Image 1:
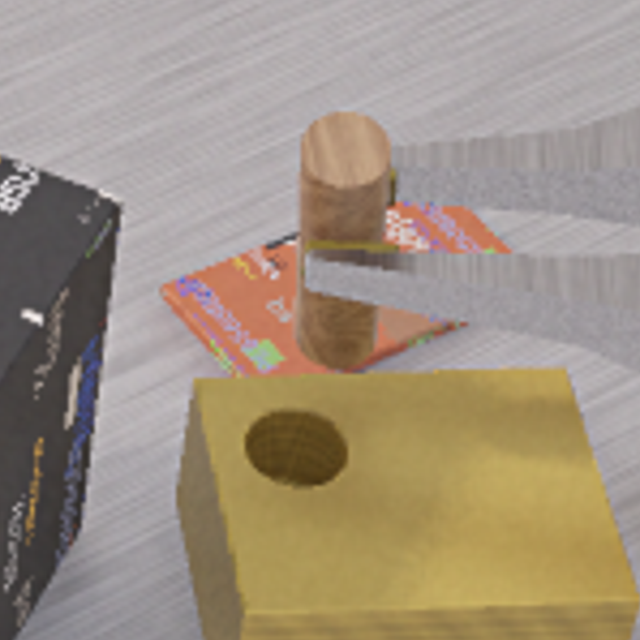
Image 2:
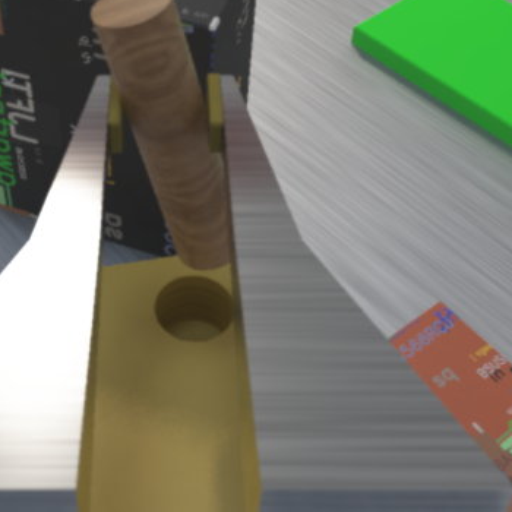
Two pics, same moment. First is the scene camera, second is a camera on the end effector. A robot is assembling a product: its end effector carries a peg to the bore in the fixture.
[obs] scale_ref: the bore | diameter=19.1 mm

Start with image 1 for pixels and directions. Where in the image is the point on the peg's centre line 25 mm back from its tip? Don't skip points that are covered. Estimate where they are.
(339, 261)
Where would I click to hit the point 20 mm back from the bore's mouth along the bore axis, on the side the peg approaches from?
(310, 371)
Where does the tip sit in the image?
(336, 333)
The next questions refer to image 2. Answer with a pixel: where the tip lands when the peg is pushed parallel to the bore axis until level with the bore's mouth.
(206, 319)
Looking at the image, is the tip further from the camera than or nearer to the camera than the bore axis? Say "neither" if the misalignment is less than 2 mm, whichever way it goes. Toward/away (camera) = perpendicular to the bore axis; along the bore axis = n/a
nearer
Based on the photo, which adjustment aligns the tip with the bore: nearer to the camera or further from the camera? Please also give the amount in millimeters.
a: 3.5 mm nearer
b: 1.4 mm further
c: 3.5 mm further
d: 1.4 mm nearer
c
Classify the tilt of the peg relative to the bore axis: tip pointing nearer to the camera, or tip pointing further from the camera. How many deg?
nearer, 5°
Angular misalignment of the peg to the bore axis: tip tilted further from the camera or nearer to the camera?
nearer
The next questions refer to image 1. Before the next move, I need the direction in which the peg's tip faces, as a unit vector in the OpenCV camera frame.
[0.11, 0.55, 0.83]
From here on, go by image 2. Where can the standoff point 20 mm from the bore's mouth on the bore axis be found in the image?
(196, 253)
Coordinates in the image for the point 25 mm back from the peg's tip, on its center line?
(182, 157)
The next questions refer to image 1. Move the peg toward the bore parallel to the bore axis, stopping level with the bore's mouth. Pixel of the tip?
(316, 437)
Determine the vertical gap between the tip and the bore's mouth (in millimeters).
27.7 mm
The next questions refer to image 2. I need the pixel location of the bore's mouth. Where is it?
(194, 306)
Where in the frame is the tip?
(210, 244)
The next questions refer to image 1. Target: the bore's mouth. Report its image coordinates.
(296, 446)
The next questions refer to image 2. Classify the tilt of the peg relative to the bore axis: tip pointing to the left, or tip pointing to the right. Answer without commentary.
right
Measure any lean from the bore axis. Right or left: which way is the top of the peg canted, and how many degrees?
Left, 15 degrees
